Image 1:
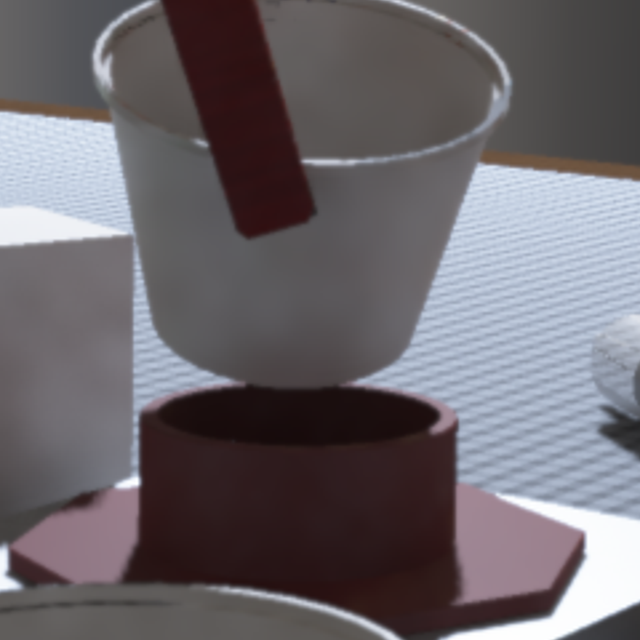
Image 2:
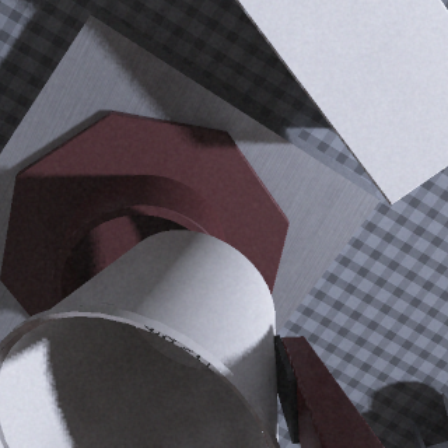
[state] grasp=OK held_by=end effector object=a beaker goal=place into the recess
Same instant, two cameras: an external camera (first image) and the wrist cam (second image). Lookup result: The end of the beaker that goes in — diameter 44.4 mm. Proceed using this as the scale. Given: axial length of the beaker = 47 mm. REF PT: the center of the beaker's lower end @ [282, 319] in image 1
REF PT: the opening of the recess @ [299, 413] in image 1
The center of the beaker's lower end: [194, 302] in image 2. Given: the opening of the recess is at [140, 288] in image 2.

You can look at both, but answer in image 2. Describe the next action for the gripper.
Swing the beaker's rear end 19 deg to the right and 6 deg toward the viewer, pivoting on its leading end. Move the beaker 15 mm to the left and 5 mm away from the viewer. Then push it straight in.
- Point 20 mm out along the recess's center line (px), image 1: [301, 293]
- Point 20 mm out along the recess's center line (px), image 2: [135, 333]
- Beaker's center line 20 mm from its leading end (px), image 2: [169, 356]
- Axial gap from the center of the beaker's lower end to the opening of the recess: 13 mm
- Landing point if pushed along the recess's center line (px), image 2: [194, 275]
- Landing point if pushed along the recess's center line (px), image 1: [281, 392]
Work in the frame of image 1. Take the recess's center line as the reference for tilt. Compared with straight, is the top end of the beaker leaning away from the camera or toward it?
Toward
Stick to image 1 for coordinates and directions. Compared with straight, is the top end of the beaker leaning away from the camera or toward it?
Toward
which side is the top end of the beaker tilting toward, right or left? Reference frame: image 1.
right
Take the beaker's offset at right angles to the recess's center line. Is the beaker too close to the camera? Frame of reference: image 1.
No.
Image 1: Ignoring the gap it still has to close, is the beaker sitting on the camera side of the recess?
No
